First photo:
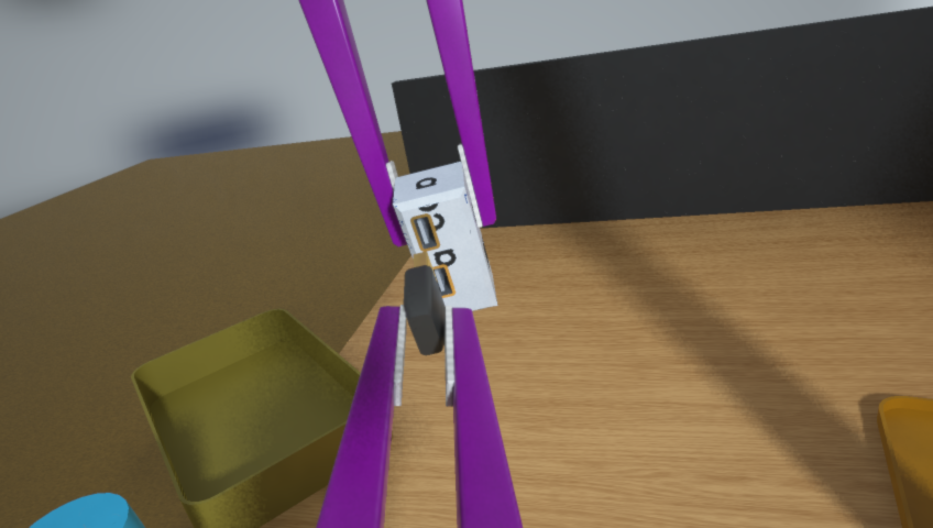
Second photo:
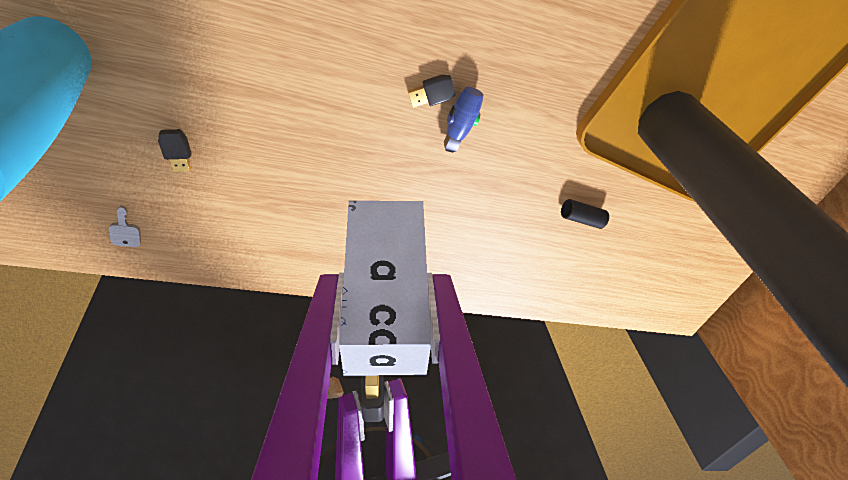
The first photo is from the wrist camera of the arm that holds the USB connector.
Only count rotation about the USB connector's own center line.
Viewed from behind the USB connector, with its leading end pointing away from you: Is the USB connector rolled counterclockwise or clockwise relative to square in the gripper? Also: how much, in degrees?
17.2 degrees counterclockwise
